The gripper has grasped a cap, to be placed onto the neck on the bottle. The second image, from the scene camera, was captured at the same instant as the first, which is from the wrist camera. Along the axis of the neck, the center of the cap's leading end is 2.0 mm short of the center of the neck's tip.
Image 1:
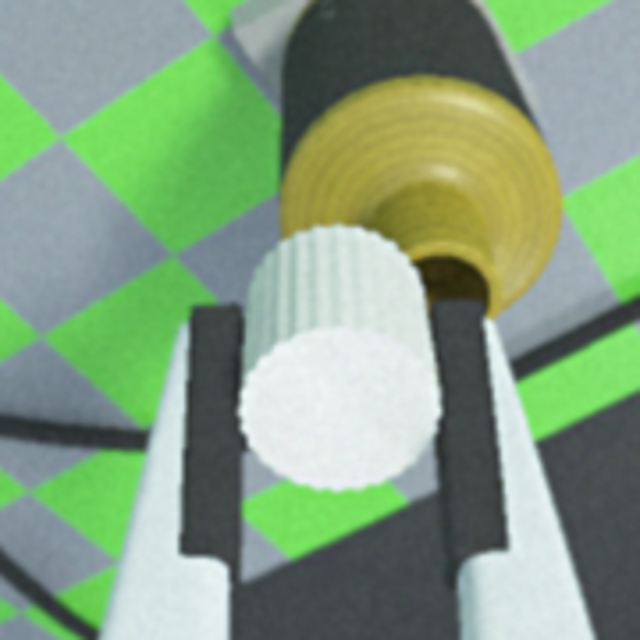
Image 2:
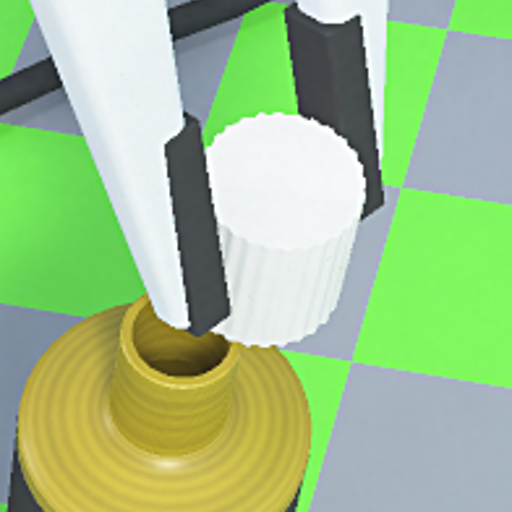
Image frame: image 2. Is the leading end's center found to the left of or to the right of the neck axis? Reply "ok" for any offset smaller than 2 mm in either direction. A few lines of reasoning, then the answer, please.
Leading end at [260, 278], neck at [182, 334]
Gap along the axis ≈ 2.0 mm
Pushed straight on, it lands at [259, 286]
Its miss has a component of 66.5 px right
Scale that way ≈ 7.4 px/mm
Offset = 66.5 / 7.4 = 9.0 mm
So: Right
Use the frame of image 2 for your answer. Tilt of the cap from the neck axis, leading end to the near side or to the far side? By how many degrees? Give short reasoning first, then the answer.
Leading end at [260, 278]
20 mm back along its center line: [280, 194]
If it were straight, that would be at [278, 193]
The difference has a component of 0.2 px to the near side
At about 6.21 px/mm, that's 0.2 / 6.21 = 0.0 mm
Its rear end leans asin(0.0 / 20) = 0° that way
So: 0 deg
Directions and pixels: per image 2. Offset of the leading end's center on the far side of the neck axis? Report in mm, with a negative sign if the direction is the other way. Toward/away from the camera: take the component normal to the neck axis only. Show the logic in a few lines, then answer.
Image 2: leading end at [260, 278], neck at [182, 334]
Image 1: leading end at [335, 303], neck at [438, 300]
Let g be the gap along the axis, d the offset away from image 2's camera, and s the offset to the right in image 2
s ≈ 9.0 mm
In image 2 it looks 9.1 mm out along the axis: 0.54 g + 0.84 d - 0.02 s = 9.1
In image 1 it looks -12.7 mm across the axis (right is positive): -0.89 d - 0.45 s = -12.7
Solving: g = 2.1 mm, d = 9.7 mm
So: +9.7
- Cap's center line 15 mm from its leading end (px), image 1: [338, 370]
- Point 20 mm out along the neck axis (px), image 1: [456, 391]
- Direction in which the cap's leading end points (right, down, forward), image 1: [0.03, -0.57, 0.82]
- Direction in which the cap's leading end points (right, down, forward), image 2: [-0.21, 0.67, 0.72]
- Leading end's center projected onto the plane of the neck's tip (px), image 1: [335, 295]
